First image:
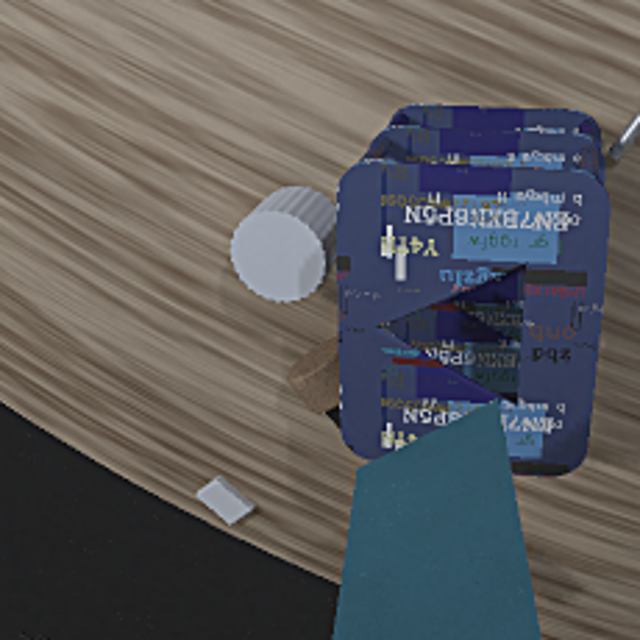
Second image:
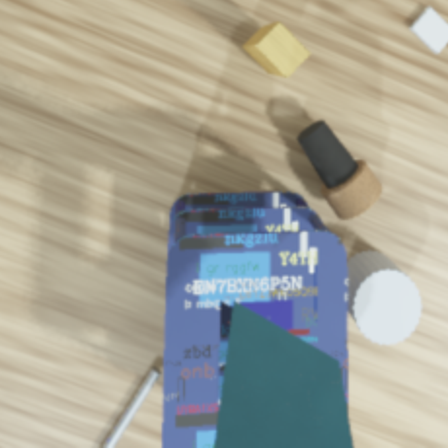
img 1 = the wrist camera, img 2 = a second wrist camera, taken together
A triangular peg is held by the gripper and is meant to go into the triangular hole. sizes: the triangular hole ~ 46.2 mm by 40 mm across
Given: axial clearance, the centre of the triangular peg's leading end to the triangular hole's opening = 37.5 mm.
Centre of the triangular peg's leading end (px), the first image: (450, 467)
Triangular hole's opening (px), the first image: (473, 337)
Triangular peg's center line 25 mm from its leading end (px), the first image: (453, 522)
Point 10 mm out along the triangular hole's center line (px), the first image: (469, 354)
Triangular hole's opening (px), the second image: (253, 361)
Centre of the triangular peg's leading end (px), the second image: (269, 360)
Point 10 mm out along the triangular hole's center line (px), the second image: (256, 375)
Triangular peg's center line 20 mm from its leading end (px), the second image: (269, 403)
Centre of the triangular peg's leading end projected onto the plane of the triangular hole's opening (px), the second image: (255, 310)
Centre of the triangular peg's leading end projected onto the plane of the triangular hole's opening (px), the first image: (468, 392)

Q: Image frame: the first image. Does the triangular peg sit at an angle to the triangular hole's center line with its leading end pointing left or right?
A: Left

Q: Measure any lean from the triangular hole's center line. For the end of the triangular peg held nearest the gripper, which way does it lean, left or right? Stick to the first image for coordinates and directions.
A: right

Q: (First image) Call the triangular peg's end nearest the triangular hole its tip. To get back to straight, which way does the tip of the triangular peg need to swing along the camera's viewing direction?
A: Toward the camera

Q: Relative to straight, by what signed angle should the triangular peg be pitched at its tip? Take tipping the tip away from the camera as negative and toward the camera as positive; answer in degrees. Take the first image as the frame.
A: +7.1°

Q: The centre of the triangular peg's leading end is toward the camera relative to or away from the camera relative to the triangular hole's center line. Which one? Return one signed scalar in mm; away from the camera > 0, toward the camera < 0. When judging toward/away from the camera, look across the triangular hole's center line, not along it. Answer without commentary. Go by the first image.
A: 18.6

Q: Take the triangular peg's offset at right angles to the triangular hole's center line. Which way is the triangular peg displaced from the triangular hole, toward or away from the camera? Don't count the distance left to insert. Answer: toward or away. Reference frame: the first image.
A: away

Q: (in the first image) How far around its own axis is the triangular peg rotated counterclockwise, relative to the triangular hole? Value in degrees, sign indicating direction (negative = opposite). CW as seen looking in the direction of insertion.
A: 2.2

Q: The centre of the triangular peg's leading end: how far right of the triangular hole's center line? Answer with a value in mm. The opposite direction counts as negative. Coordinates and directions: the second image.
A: 5.9

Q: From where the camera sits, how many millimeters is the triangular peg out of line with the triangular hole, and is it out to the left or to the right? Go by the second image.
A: 5.9 mm, to the right
